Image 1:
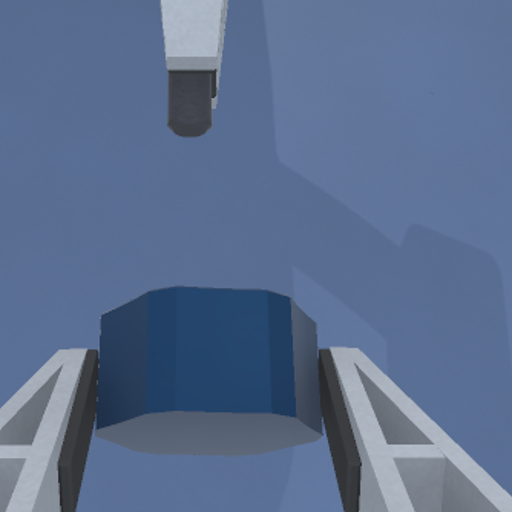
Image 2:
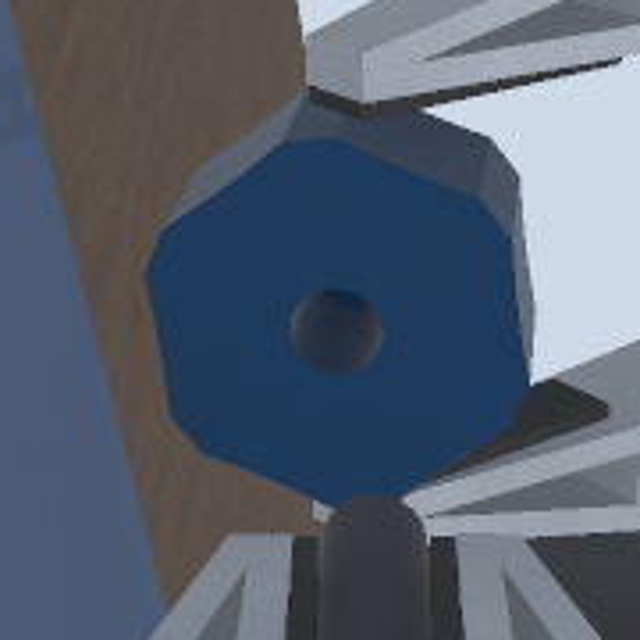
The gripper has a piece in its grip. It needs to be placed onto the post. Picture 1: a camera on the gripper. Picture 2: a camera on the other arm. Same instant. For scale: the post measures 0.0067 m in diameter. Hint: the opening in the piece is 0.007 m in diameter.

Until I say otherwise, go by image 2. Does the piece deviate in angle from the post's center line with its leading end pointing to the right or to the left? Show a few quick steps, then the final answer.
Leading end at [336, 331]
10 mm back along its center line: [350, 285]
If it were straight, that would be at [337, 285]
The difference has a component of 12.8 px to the right
At about 12.37 px/mm, that's 12.8 / 12.37 = 1.0 mm
Its tail end leans asin(1.0 / 10) = 6° that way, so its leading end points to the left
=> left
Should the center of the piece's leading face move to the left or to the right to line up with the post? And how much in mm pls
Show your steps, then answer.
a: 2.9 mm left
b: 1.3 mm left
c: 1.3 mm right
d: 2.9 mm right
Leading end at [336, 331], post at [374, 535]
Gap along the axis ≈ 28.5 mm
Pushed straight on, it lands at [329, 498]
Its miss has a component of 44.9 px to the left
Scale that way ≈ 15.65 px/mm
Offset = 44.9 / 15.65 = 2.9 mm
=> d
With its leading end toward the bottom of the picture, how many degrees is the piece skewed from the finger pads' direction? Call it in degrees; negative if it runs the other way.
0
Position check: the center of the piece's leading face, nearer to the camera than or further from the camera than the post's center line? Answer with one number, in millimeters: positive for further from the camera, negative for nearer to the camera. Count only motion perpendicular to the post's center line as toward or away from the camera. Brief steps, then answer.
Image 2: leading end at [336, 331], post at [374, 535]
Image 1: leading end at [208, 321], post at [189, 130]
Let g be the gap along the axis, d the offset away from image 2's camera, and s the offset to the right in image 2
s ≈ -2.9 mm
In image 2 it looks 15.4 mm out along the axis: 0.46 g - 0.89 d - 0.02 s = 15.4
In image 1 it looks 27.1 mm out along the axis: 0.91 g + 0.02 d - 0.41 s = 27.1
Solving: g = 28.5 mm, d = -2.5 mm
=> -2.5
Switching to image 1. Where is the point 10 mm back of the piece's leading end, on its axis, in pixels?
[208, 391]
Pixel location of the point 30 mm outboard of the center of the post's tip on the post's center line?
[189, 328]
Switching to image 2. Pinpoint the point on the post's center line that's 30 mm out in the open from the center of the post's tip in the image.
[373, 355]
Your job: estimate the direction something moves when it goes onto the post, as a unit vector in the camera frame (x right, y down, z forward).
[-0.01, 0.33, -0.95]
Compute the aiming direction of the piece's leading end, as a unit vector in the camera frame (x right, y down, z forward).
[-0.11, 0.33, -0.94]
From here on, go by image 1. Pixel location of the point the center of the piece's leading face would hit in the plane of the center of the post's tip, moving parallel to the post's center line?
[207, 138]
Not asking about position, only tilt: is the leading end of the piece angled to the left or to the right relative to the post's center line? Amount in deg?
0°
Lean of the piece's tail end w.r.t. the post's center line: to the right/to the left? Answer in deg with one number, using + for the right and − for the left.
0
